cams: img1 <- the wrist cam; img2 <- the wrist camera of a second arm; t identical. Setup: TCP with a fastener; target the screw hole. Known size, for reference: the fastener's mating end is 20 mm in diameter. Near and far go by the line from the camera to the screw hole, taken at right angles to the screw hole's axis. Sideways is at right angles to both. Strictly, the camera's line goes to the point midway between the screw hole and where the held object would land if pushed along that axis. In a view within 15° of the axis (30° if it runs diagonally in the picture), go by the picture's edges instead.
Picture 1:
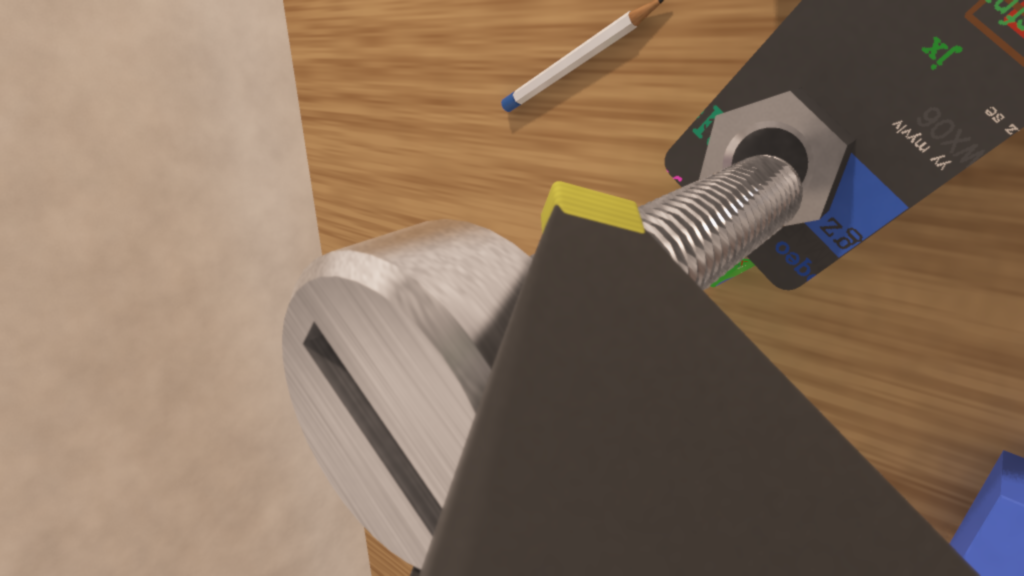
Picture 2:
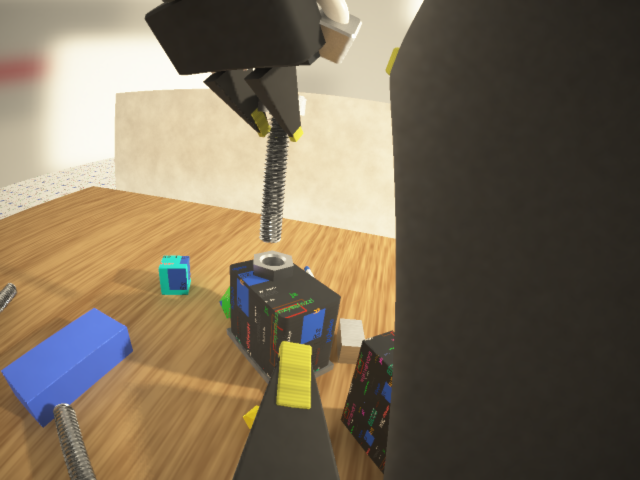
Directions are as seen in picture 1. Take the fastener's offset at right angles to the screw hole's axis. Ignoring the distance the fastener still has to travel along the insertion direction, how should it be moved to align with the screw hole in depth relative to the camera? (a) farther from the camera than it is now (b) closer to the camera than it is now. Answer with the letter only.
a
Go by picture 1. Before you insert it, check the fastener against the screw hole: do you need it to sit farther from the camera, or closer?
Farther
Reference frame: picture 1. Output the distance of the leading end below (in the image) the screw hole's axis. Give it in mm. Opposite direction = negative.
5.8
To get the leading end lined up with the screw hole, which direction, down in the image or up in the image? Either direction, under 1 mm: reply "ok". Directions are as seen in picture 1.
Up
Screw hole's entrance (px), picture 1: (766, 166)
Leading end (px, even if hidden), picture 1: (762, 192)
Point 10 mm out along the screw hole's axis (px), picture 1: (754, 172)
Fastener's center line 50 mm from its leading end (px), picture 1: (679, 244)
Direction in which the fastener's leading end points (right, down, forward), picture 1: [0.63, -0.32, 0.71]
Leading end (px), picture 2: (270, 239)
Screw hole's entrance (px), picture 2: (273, 259)
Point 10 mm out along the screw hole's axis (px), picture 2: (273, 250)
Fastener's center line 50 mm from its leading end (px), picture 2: (274, 184)
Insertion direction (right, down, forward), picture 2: [-0.12, 0.92, 0.37]
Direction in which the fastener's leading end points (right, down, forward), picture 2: [-0.12, 0.92, 0.37]
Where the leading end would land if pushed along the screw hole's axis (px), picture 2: (268, 262)
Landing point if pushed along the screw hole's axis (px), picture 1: (789, 176)
